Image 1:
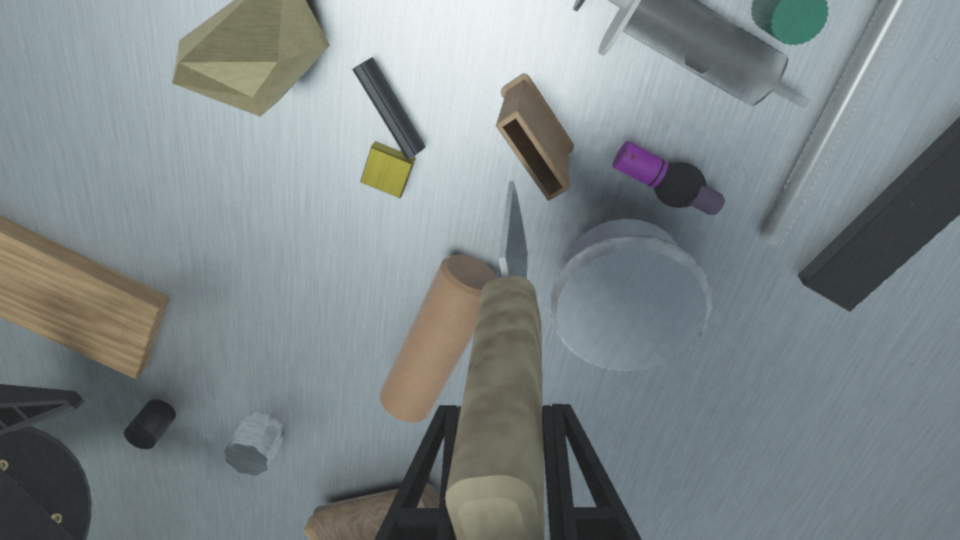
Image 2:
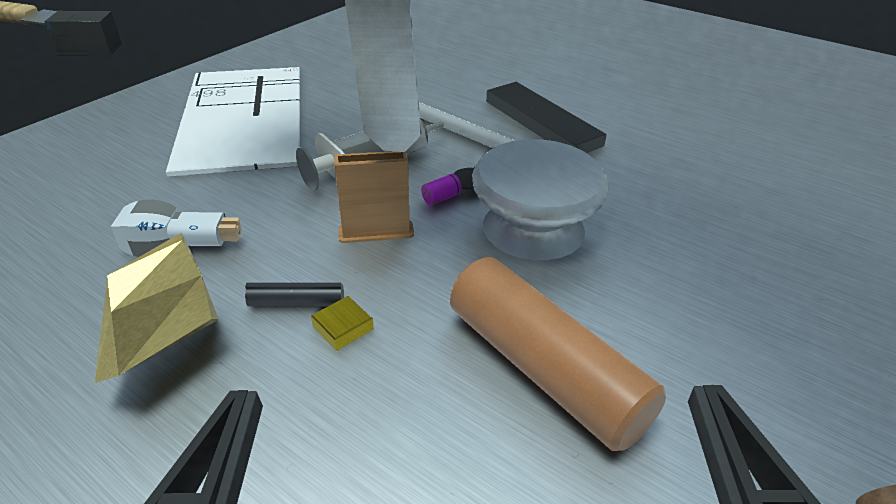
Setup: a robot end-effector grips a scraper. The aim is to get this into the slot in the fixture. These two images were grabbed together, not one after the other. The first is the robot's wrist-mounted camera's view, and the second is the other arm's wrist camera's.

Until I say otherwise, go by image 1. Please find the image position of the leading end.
(519, 209)
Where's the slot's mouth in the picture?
(533, 157)
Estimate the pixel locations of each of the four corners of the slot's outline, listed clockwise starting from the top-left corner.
(501, 126), (515, 117), (563, 187), (549, 195)
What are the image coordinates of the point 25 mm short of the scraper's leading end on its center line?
(517, 238)
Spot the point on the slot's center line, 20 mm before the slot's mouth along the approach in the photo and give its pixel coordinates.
(530, 181)
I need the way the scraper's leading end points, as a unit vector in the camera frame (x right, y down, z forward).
[0.08, -0.43, 0.90]
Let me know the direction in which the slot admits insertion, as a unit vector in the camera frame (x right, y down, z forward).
[0.12, -0.51, 0.85]
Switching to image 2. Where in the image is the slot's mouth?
(371, 157)
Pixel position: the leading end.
(394, 150)
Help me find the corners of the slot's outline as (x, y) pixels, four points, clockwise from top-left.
(338, 156), (402, 152), (403, 158), (338, 162)
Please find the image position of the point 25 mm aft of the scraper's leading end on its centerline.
(387, 93)
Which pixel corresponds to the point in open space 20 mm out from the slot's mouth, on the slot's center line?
(368, 115)
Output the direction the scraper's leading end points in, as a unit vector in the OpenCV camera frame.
[0.05, 0.81, 0.58]
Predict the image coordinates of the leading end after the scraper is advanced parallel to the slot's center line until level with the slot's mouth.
(395, 169)
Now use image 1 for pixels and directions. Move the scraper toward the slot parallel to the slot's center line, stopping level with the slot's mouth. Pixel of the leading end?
(520, 197)
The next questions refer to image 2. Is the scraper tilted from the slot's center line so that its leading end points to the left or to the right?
right
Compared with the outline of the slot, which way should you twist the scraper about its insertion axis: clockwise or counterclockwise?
Twist it counterclockwise.
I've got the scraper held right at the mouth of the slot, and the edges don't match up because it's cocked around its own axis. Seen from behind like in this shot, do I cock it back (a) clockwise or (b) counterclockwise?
b
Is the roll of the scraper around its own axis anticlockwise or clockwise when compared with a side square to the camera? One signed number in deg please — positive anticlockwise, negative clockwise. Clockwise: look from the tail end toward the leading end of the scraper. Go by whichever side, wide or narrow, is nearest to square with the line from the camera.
-21.6
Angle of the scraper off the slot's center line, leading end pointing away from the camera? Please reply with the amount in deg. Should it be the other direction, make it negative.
-4.6
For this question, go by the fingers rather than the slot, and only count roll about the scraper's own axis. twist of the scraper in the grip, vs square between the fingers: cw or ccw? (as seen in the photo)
ccw
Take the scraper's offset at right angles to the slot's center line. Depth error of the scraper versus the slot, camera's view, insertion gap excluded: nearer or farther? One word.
nearer
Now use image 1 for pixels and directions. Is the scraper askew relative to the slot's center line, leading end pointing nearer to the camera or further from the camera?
further
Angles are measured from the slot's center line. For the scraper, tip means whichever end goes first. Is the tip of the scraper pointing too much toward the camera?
No
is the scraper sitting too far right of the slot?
no
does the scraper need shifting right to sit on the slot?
yes
